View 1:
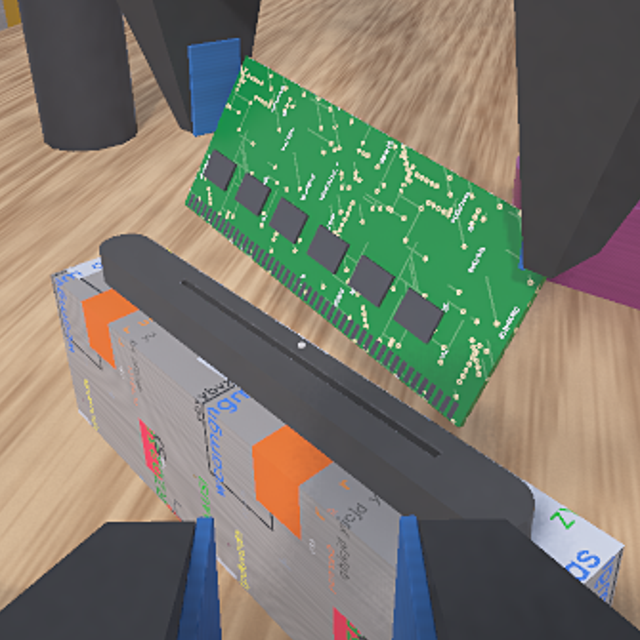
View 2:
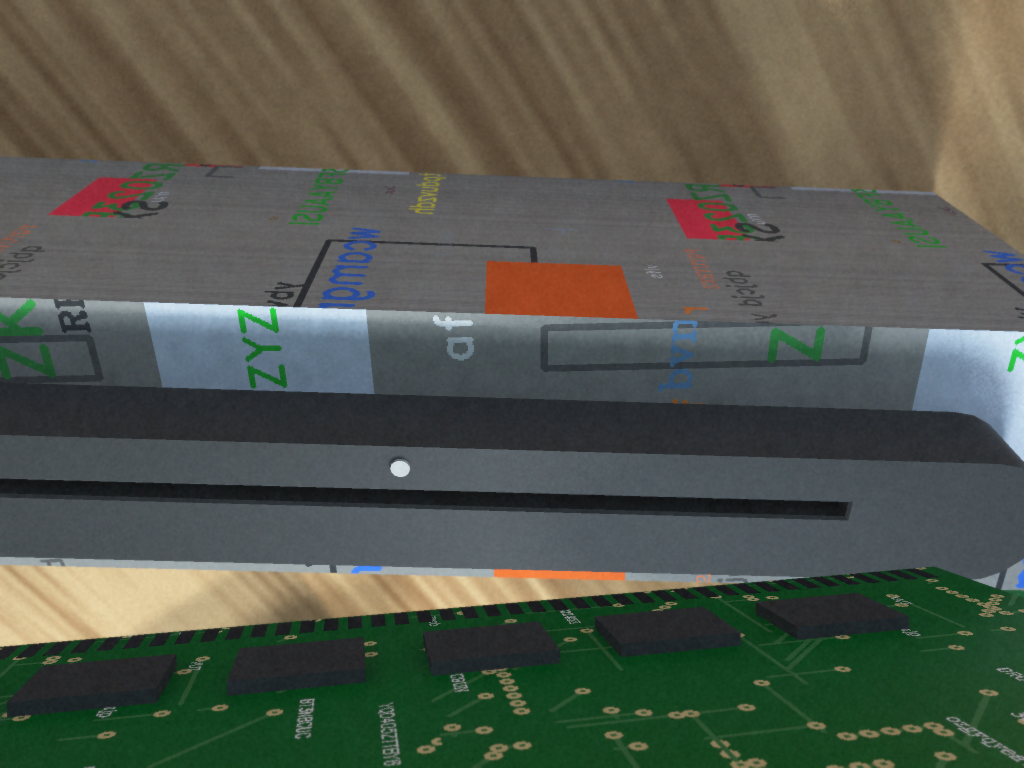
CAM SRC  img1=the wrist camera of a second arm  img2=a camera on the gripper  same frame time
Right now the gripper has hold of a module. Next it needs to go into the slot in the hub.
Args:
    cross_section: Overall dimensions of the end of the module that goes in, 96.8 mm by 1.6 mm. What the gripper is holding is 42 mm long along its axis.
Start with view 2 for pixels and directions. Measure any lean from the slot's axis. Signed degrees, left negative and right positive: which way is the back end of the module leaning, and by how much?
+6°
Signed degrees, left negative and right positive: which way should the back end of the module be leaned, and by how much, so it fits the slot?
-6°
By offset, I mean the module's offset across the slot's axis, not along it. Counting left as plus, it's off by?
-6.0 mm
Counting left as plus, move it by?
6.0 mm
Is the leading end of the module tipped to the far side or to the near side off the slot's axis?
Far side
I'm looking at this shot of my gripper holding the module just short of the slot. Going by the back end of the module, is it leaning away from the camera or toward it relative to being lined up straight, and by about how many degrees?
Toward the camera, 28°
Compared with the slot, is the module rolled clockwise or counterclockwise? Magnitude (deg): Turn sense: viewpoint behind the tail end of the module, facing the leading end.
2° counterclockwise
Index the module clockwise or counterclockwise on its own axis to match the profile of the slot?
Clockwise
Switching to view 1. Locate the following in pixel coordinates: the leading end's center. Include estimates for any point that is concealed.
(301,298)
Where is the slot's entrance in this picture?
(288,352)
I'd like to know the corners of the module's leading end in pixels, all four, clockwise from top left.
(189,208), (193,209), (452,419), (448,420)
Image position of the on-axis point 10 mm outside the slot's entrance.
(286,317)
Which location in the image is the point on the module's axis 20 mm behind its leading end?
(338,221)
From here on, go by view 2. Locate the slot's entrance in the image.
(401,498)
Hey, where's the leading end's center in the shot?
(449,616)
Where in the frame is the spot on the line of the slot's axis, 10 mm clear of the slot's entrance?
(391,558)
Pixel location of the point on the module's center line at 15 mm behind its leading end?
(470,671)
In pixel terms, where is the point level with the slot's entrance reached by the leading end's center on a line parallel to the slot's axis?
(457,500)
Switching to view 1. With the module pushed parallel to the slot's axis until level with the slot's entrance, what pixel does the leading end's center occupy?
(304,363)
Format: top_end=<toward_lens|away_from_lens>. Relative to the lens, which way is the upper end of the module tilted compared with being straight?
top_end=away_from_lens
